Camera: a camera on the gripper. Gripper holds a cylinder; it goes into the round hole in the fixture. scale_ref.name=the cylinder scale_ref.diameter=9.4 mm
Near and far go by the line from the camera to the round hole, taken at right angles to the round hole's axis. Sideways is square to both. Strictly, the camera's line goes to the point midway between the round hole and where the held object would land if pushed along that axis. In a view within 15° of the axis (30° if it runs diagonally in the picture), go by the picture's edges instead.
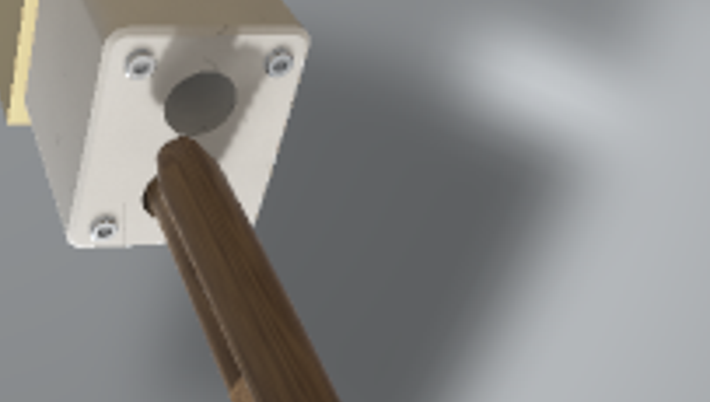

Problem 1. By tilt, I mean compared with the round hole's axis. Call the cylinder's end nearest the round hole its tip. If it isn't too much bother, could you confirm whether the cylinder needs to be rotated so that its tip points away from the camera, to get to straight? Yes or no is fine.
Yes
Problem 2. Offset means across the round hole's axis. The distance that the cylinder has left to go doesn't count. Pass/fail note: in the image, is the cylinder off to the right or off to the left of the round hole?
Off to the left
